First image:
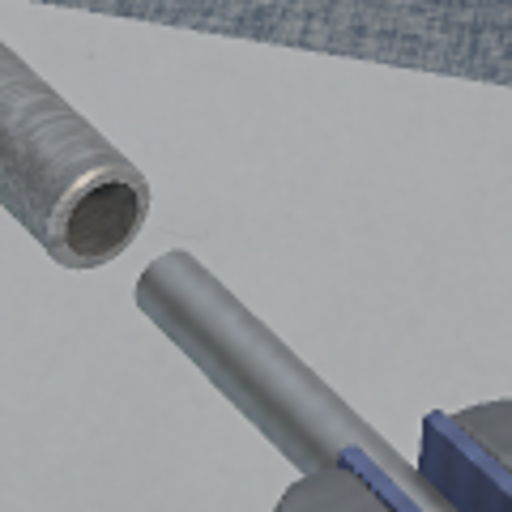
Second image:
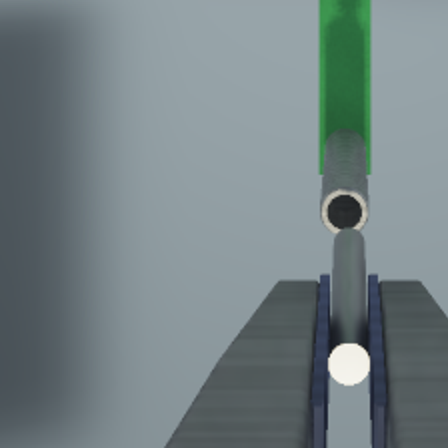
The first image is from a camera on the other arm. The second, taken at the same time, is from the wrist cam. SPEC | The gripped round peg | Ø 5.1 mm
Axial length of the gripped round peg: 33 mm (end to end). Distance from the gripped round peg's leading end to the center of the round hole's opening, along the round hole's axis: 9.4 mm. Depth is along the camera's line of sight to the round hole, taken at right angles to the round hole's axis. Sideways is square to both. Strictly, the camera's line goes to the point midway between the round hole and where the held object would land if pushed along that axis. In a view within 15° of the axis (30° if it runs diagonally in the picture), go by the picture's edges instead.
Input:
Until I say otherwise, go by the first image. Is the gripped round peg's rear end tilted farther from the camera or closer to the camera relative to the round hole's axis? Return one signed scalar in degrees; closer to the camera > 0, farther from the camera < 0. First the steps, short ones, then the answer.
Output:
Leading end at (166, 282)
10 mm back along its center line: (251, 366)
If it were straight, that would be at (251, 366)
The difference has a component of 0.0 px farther from the camera
At about 9.69 px/mm, that's 0.0 / 9.69 = 0.0 mm
Its rear end leans asin(0.0 / 10) = 0° that way
Answer: 0

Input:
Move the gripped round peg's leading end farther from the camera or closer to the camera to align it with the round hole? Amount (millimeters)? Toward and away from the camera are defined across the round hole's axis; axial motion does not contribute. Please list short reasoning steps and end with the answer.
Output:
The first image: leading end at (166, 282), round hole at (102, 219)
The second image: leading end at (349, 243), round hole at (344, 212)
Let g be the gap along the axis, d the offset away from the first image's camera, and s the offset downward in the first image
s ≈ 0.0 mm
In the first image it looks 6.0 mm out along the axis: 0.74 g + 0.67 d = 6.0
In the second image it looks 4.6 mm out along the axis: 0.38 g - 0.73 d - 0.57 s = 4.6
Solving: g = 9.4 mm, d = -1.4 mm
Answer: 1.4 mm farther
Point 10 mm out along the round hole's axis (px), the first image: (180, 297)
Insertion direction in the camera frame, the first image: [-0.54, -0.38, 0.75]
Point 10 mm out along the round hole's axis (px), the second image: (344, 237)
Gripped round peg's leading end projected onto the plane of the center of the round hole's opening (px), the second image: (349, 218)
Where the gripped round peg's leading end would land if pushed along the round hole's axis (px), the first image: (93, 209)
